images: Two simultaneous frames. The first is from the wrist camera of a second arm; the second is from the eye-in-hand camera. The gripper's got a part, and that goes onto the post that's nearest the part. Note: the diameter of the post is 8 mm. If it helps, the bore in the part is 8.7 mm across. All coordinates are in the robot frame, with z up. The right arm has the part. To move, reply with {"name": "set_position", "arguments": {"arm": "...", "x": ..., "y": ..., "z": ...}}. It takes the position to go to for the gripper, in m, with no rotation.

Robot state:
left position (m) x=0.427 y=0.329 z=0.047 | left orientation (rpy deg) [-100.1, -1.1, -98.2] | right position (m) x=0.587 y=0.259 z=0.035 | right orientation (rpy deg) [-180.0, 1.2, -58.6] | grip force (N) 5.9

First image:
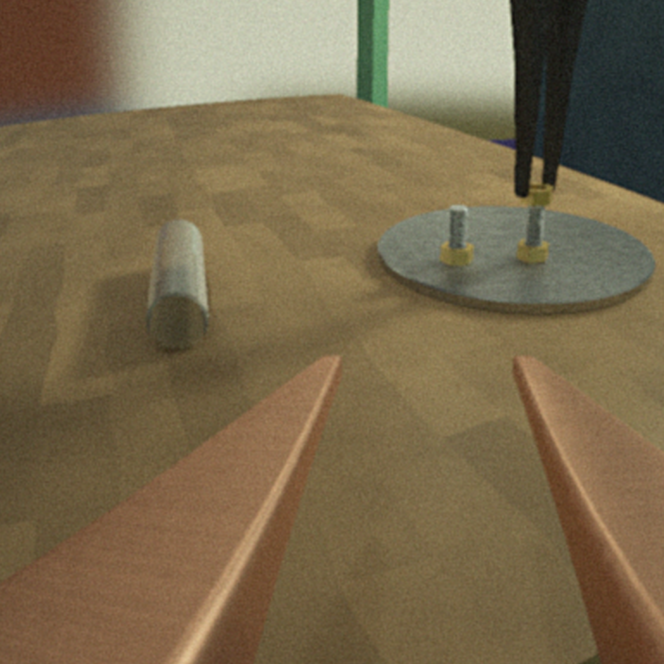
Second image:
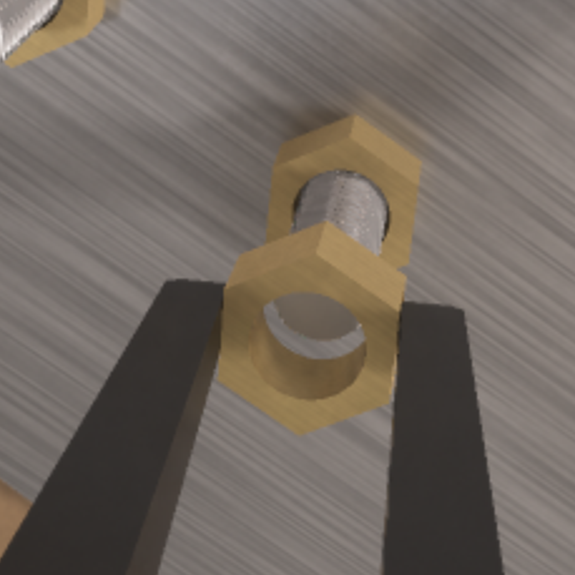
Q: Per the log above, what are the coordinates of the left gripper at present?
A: x=0.427 y=0.329 z=0.047
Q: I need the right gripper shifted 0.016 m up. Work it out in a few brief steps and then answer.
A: Now at x=0.587 y=0.259 z=0.035
Move by x=0.000 y=0.000 z=0.016
x: 0.587 + 0.000 = 0.587
y: 0.259 + 0.000 = 0.259
z: 0.035 + 0.016 = 0.051
So: {"name": "set_position", "arguments": {"arm": "right", "x": 0.587, "y": 0.259, "z": 0.051}}
